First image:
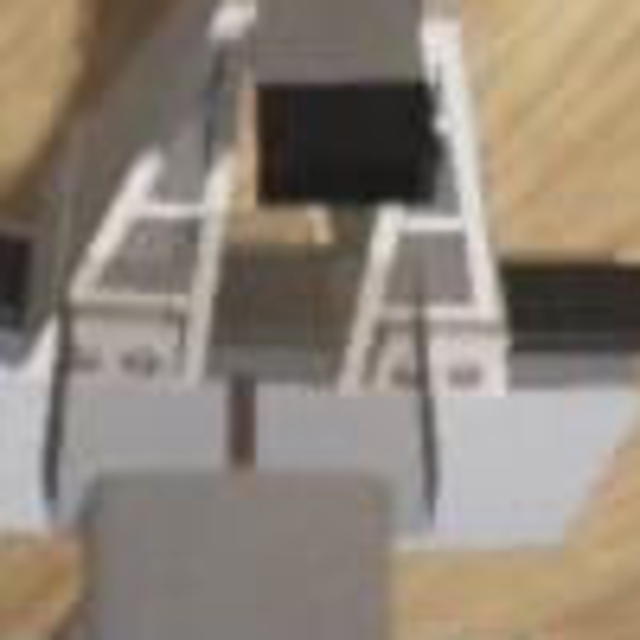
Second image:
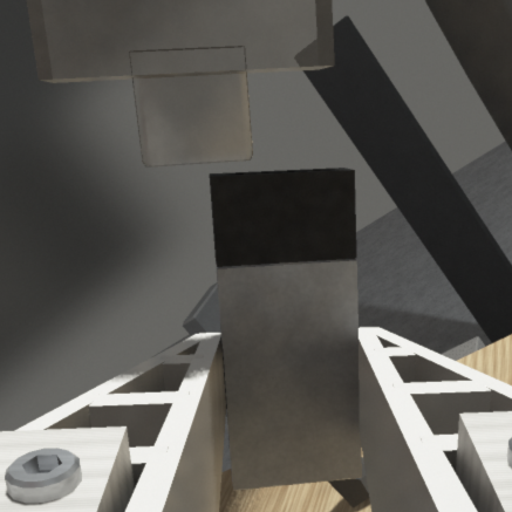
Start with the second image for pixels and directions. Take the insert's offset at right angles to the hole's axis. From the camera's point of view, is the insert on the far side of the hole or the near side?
The near side
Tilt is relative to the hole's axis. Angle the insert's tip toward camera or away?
toward
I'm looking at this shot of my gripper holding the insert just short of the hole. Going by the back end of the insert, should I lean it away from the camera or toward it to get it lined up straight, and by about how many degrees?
Away from the camera, 1.8°
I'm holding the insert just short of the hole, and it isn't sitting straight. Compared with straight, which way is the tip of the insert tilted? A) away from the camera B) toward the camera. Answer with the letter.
A
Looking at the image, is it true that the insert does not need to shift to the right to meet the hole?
No
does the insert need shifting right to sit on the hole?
yes
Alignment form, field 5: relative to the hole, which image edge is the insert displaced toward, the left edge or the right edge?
Left edge
